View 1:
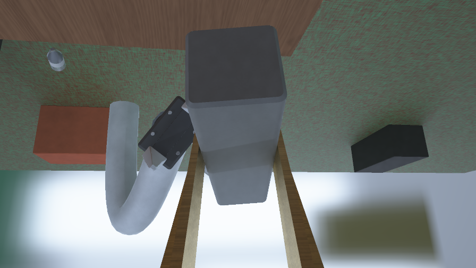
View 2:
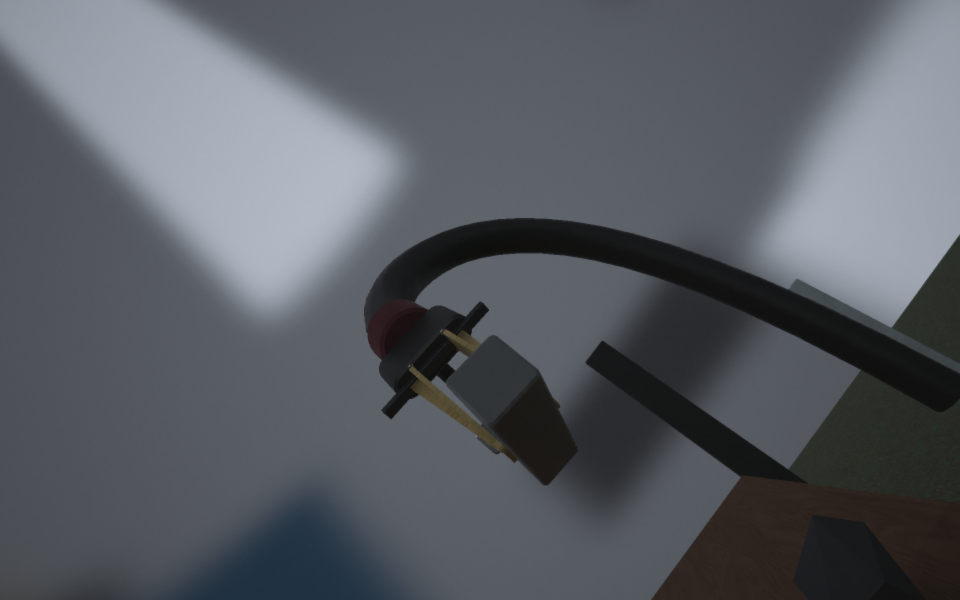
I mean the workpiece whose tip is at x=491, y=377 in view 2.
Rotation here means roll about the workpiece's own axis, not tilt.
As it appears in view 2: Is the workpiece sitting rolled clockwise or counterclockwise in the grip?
clockwise

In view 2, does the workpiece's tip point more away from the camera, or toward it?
toward
